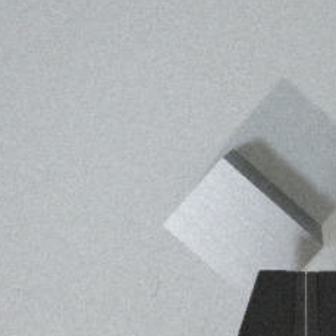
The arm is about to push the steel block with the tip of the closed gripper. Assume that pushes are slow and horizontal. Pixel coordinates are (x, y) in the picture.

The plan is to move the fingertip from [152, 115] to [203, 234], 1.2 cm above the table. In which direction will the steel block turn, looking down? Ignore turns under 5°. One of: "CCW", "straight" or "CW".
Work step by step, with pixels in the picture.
In the picture, it goes mostly down.
The center of mass is at [247, 225].
The push's line passes left of the center of mass.
Pushing down, left of the center of mass, turns it counterclockwise.
Answer: CCW
